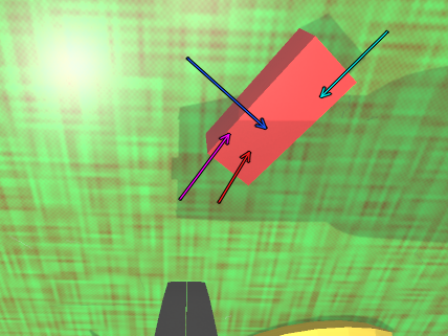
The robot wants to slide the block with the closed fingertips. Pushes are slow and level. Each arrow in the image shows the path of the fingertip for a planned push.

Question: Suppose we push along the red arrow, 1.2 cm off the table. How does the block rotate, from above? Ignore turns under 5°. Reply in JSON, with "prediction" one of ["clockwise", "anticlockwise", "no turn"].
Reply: {"prediction": "no turn"}
